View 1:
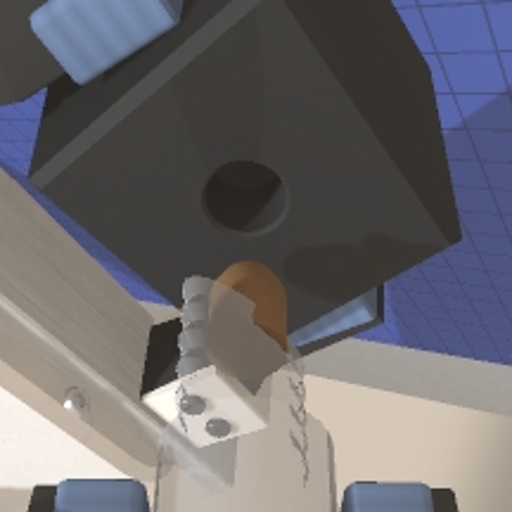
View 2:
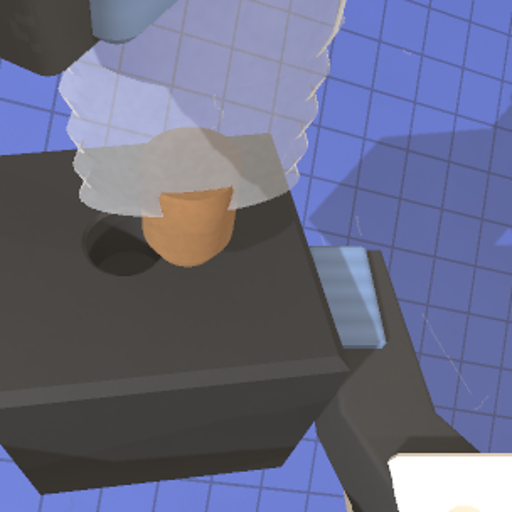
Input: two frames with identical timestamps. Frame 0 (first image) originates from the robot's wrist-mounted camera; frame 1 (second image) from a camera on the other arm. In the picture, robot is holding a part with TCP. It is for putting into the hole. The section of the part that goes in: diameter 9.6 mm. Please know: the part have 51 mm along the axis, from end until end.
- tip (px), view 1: (248, 282)
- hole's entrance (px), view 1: (245, 200)
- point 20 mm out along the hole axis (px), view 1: (244, 322)
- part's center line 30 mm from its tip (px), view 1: (246, 478)
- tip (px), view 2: (186, 241)
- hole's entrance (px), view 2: (125, 239)
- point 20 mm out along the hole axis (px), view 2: (115, 104)
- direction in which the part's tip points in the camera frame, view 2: [0.02, 0.55, 0.84]
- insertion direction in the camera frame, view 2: [0.01, 0.54, 0.84]
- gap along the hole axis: 4.9 mm
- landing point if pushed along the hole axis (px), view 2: (184, 267)
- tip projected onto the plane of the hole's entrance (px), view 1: (248, 255)

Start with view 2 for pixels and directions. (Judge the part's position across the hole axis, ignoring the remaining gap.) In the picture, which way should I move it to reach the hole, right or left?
left

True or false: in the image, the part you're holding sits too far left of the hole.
False

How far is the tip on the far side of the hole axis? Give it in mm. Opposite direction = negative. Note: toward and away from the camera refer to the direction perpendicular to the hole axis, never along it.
-4.1

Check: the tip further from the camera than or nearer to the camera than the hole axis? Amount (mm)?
nearer, 4.1 mm

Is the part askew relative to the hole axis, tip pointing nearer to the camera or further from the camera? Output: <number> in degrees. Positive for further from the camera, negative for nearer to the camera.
0
